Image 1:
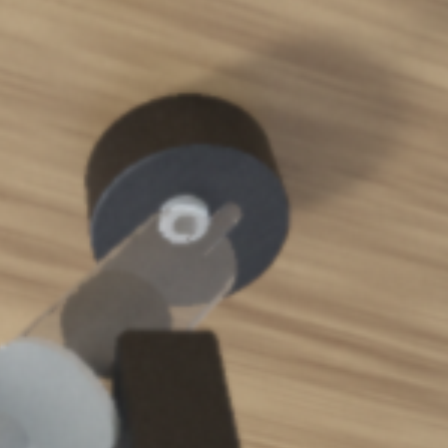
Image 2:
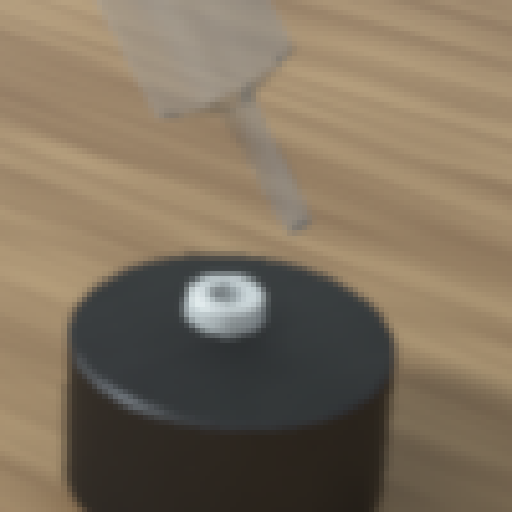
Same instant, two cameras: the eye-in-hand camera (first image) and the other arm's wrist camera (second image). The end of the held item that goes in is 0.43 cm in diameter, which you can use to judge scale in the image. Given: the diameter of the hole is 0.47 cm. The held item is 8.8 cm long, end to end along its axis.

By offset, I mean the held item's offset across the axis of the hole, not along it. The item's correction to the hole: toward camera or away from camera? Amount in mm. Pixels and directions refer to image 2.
Toward camera, 6 mm.

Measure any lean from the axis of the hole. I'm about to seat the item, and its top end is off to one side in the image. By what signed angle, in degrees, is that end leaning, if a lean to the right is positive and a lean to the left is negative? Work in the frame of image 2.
-31°

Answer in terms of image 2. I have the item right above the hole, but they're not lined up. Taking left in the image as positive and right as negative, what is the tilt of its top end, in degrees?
31°

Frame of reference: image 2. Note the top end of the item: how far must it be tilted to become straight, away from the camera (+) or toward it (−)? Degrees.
-14°

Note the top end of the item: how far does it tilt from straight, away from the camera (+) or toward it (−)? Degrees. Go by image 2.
14°

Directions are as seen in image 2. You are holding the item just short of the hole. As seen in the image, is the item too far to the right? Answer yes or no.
Yes

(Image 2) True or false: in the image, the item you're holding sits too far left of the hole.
False
